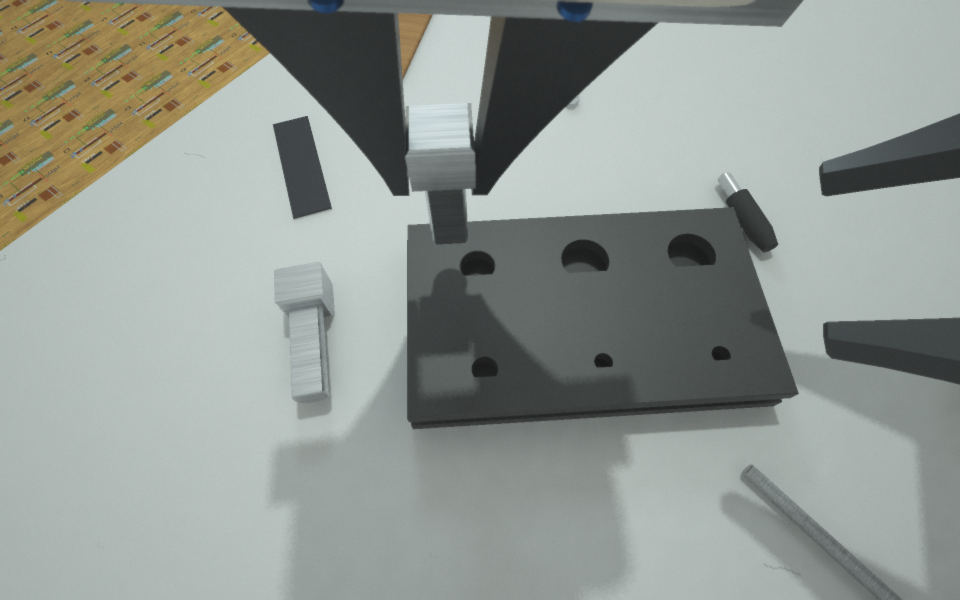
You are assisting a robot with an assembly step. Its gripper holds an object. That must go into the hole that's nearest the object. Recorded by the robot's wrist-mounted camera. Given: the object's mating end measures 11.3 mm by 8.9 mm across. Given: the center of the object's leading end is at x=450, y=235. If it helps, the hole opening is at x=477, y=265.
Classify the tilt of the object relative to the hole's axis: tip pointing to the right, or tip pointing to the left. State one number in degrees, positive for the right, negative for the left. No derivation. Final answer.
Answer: 0

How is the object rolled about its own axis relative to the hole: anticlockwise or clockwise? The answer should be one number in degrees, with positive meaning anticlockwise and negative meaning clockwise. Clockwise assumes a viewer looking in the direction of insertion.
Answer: 0

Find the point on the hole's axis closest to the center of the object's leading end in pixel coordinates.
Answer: x=477, y=236

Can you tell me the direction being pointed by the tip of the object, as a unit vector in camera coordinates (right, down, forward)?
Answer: [0.00, 0.44, 0.90]

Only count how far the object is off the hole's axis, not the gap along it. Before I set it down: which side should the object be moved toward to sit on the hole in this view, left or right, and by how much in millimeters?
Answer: Right, 8.4 millimeters

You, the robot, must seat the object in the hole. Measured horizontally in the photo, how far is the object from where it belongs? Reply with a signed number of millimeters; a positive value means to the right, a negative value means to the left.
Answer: -8.4 mm

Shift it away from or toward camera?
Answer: Toward

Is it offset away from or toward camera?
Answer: Away

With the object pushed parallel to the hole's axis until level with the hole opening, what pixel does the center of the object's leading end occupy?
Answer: x=453, y=264

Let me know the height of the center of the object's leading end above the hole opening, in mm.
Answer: 18.0

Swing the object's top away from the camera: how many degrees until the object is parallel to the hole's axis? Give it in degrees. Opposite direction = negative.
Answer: 0
